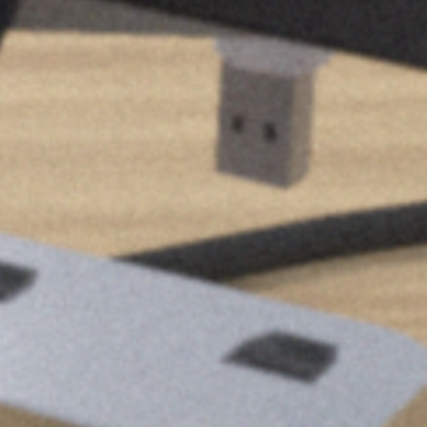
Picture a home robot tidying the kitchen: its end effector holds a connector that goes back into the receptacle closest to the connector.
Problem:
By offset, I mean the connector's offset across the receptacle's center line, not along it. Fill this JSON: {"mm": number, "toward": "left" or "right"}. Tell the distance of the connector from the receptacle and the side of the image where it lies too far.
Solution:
{"mm": 2.4, "toward": "left"}

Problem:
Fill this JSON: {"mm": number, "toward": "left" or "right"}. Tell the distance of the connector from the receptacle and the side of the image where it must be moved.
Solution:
{"mm": 2.4, "toward": "right"}

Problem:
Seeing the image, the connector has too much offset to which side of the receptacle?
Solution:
The left

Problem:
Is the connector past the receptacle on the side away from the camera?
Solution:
Yes

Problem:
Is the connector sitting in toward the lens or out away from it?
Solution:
out
